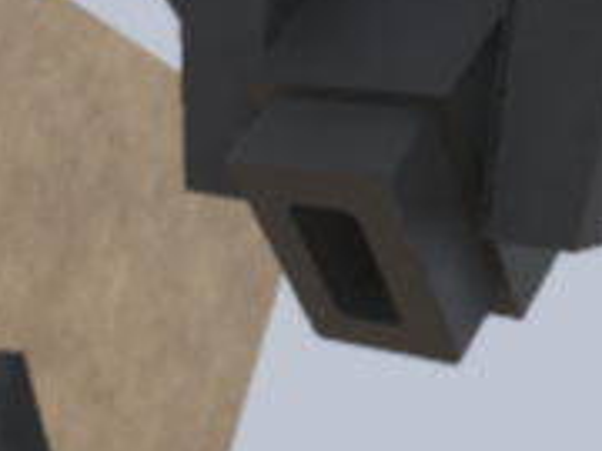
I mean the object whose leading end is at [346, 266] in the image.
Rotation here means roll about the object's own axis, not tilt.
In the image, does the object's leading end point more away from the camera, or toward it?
toward
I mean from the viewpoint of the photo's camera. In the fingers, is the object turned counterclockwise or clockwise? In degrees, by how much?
5.0° counterclockwise
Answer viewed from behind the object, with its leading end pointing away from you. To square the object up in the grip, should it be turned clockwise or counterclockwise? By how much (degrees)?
5.0° counterclockwise
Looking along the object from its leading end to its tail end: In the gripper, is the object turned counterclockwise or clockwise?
counterclockwise
